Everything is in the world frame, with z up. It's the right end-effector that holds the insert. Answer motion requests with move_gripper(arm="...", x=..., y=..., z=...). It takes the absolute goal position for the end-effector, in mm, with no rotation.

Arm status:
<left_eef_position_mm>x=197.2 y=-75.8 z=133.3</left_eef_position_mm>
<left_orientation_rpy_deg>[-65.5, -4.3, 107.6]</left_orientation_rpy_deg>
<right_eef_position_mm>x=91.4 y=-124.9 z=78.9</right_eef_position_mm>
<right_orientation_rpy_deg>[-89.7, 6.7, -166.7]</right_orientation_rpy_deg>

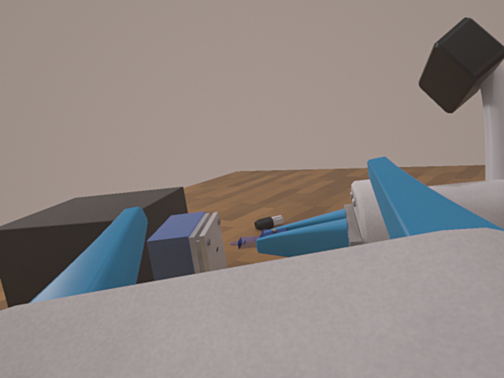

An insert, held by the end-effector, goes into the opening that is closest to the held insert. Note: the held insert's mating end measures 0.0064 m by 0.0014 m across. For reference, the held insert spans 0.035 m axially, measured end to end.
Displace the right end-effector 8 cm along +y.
move_gripper(arm="right", x=91.4, y=-44.9, z=78.9)
